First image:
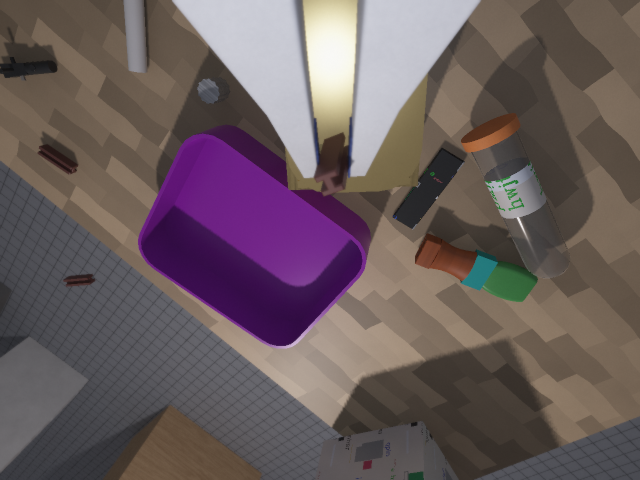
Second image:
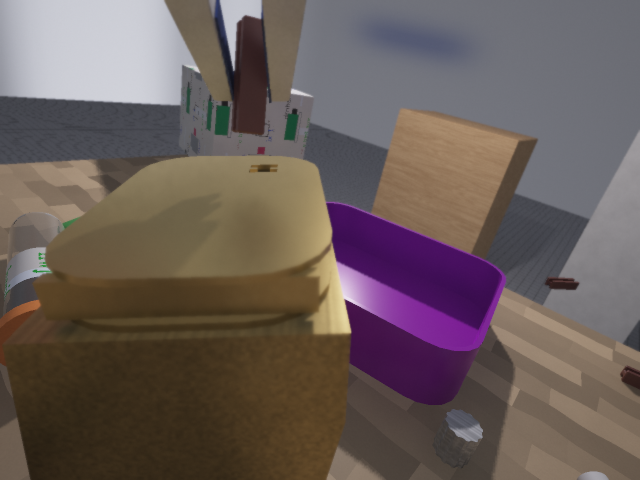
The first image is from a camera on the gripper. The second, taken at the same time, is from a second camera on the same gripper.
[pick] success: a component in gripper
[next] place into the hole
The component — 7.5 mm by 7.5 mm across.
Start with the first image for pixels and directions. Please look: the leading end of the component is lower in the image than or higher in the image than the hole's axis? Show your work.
Tip at (337, 144), hole at (328, 154)
Gap along the axis ≈ 11.9 mm
Pushed straight in, it lands at (337, 138)
Its miss has a component of 16.7 px up in the image
Scale that way ≈ 2.53 px/mm
Offset = 16.7 / 2.53 = 6.6 mm
=> Higher
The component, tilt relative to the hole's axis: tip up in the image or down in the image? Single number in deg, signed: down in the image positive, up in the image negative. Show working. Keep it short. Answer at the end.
Tip at (337, 144)
20 mm back along its center line: (332, 170)
If it were straight, that would be at (338, 157)
The difference has a component of 13.3 px down in the image
At about 3.06 px/mm, that's 13.3 / 3.06 = 4.3 mm
Its rear end leans asin(4.3 / 20) = 12° that way, so its tip points up in the image
=> -12
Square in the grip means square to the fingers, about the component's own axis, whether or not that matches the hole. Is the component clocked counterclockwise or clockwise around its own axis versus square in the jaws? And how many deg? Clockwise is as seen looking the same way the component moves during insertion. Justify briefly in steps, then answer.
Across its tip, its midline runs from (329, 147) to (346, 141)
Square in the fingers, that would run from (329, 144) to (346, 144)
So it's rolled about 22° counterclockwise
=> Counterclockwise, 22 deg
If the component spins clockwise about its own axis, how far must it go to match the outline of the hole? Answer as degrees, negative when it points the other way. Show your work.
Across its tip, its midline runs from (329, 147) to (346, 141)
Matched to the hole, that would run from (329, 144) to (346, 144)
So it's rolled about 22° counterclockwise
=> +22
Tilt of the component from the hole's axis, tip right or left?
Right
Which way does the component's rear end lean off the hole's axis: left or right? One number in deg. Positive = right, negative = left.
-6
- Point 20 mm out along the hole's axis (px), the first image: (328, 167)
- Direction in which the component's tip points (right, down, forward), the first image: [0.13, -0.62, 0.78]
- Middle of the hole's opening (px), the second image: (263, 168)
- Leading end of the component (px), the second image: (247, 133)
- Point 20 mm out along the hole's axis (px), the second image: (260, 100)
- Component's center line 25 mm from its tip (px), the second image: (253, 37)
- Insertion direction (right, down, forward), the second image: [-0.01, 0.90, 0.44]
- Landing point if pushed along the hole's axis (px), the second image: (250, 174)
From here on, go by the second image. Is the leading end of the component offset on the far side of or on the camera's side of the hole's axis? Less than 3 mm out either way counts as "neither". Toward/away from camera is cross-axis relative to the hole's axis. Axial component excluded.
Camera's side
